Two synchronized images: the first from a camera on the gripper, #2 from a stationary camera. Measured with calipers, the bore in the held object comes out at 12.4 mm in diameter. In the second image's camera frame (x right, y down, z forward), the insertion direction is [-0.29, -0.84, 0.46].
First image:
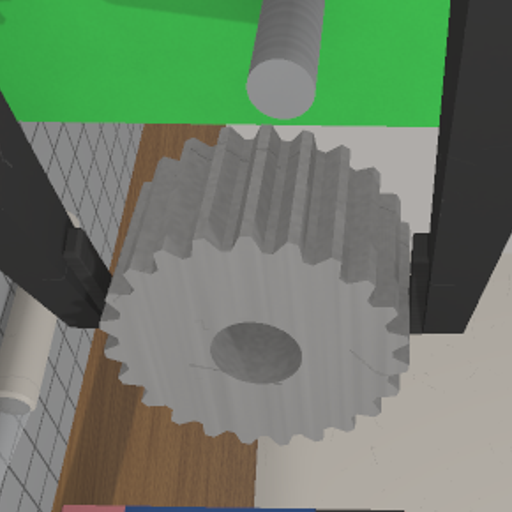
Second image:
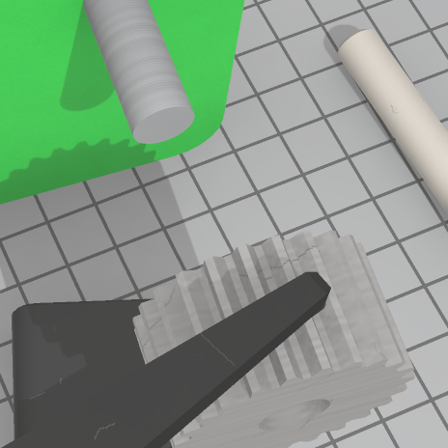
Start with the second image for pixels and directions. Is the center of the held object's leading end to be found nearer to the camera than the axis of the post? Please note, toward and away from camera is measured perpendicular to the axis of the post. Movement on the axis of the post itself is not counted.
yes
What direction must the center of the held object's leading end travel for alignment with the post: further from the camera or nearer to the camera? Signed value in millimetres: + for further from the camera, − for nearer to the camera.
1
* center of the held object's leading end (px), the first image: (274, 241)
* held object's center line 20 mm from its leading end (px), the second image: (288, 398)
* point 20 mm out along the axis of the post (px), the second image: (201, 218)
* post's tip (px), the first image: (280, 90)
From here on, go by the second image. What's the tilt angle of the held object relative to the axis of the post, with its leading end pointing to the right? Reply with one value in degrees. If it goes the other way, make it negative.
2
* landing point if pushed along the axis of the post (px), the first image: (292, 103)
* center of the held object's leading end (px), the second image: (248, 289)
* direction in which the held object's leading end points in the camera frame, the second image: [-0.27, -0.85, 0.46]
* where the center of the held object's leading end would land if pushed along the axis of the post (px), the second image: (177, 116)
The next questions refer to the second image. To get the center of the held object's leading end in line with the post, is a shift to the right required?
no
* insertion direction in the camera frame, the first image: [0.02, -0.77, 0.64]
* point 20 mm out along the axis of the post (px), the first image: (270, 161)
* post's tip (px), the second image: (163, 125)
